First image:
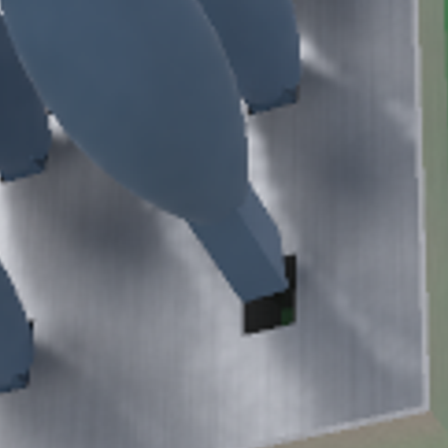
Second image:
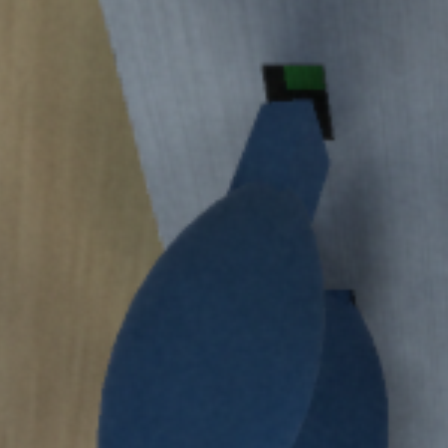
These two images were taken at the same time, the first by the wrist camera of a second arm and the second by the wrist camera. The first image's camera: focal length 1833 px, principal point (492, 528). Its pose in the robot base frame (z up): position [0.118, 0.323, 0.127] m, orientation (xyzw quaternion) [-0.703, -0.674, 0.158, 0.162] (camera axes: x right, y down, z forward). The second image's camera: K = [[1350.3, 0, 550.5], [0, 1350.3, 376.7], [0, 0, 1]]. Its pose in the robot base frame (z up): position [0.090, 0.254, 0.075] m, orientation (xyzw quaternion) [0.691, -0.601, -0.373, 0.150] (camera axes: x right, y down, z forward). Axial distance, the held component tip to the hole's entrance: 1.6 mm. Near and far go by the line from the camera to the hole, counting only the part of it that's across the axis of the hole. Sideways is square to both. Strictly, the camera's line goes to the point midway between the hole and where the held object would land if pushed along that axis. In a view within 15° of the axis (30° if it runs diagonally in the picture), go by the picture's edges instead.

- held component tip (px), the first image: (262, 268)
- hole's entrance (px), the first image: (269, 294)
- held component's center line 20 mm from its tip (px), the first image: (168, 124)
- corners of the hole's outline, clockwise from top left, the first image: (245, 267), (294, 255), (294, 322), (243, 334)
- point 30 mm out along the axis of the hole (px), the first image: (93, 91)
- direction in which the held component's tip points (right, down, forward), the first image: [0.27, 0.45, 0.85]
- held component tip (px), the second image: (297, 131)
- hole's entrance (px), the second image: (298, 103)
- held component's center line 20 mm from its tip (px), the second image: (242, 290)
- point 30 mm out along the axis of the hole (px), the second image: (239, 342)
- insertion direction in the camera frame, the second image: [0.00, -0.70, 0.72]
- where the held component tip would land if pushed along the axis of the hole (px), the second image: (299, 120)
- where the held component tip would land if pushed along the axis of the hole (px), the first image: (270, 277)

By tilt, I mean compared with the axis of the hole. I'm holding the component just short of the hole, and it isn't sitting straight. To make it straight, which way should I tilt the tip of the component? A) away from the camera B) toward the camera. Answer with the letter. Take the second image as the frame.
A

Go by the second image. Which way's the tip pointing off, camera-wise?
Toward the camera.

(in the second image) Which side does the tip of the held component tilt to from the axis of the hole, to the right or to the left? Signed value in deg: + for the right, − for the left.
3

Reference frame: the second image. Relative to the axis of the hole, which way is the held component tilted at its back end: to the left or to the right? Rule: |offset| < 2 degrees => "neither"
left

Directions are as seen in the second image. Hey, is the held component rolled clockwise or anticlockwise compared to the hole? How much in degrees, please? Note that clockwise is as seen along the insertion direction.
anticlockwise, 8 degrees

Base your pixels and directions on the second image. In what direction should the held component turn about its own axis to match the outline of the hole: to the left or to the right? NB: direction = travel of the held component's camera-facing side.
right

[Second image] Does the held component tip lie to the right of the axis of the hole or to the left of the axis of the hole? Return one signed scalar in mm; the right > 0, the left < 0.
0.5

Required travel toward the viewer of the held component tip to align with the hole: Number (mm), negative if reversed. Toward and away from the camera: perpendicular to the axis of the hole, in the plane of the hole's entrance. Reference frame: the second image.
1.7

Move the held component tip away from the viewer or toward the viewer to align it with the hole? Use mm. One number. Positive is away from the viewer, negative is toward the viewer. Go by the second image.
-1.7

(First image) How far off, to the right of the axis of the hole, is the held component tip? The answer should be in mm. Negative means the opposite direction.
1.0

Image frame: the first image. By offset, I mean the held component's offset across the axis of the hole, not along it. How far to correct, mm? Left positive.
1.0 mm
